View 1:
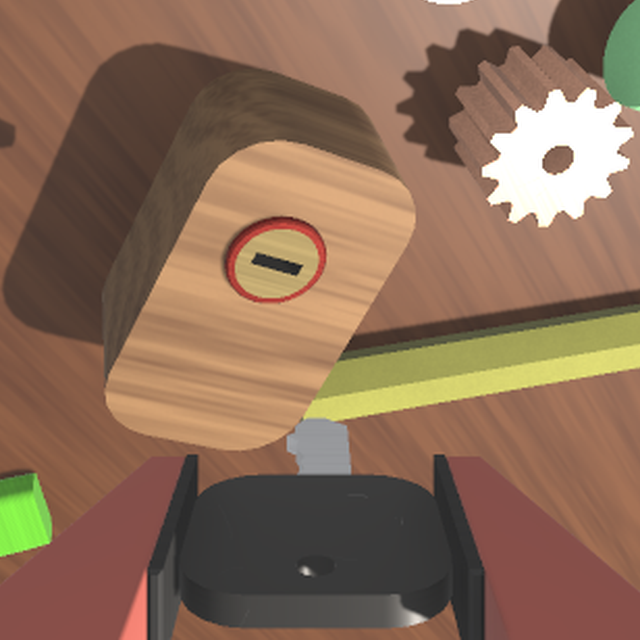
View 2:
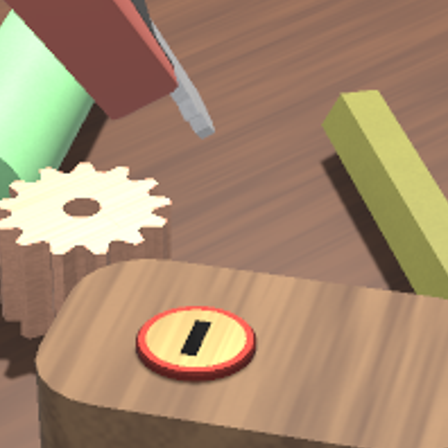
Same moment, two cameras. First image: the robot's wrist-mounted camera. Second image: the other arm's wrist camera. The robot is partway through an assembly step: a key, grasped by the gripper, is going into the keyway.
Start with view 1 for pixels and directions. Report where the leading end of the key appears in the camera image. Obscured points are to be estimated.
[315, 425]
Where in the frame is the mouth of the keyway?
[277, 264]
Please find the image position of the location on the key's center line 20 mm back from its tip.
[315, 485]
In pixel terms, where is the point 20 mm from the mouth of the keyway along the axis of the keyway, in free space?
[300, 344]
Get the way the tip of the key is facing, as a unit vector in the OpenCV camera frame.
[0.00, 0.00, 1.00]
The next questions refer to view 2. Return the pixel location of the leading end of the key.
[206, 129]
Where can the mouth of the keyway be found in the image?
[195, 338]
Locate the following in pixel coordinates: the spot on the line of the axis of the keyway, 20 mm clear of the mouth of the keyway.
[195, 221]
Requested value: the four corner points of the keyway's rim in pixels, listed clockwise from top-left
[195, 320], [212, 322], [196, 356], [179, 354]
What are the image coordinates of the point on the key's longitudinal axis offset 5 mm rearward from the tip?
[191, 106]
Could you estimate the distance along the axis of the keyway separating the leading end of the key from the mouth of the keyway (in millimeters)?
34.8 mm
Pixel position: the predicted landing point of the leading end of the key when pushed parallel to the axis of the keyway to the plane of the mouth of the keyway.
[206, 339]
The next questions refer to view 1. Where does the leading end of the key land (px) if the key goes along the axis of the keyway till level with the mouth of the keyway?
[273, 271]
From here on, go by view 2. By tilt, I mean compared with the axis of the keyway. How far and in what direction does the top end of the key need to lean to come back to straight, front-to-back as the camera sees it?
17.7° away from the camera
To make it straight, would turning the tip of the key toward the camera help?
Yes
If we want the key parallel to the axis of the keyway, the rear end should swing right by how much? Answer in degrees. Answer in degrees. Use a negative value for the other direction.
+24.0
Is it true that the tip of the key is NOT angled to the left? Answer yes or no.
yes
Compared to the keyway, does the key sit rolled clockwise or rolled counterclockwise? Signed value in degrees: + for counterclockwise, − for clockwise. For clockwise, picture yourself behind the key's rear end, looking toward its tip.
+24.1
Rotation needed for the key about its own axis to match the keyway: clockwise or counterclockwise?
Clockwise
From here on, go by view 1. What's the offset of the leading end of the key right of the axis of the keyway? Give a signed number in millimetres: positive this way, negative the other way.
-1.0
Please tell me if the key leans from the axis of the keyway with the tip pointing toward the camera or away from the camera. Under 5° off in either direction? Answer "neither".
Away
